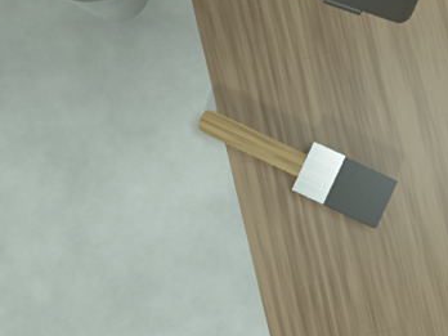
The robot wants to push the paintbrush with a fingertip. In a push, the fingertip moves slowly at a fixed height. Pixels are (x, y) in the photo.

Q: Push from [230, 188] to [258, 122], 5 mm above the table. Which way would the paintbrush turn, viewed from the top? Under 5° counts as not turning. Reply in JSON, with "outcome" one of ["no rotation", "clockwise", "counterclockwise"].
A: {"outcome": "clockwise"}

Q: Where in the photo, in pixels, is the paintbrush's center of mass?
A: [307, 168]

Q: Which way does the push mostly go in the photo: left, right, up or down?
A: up
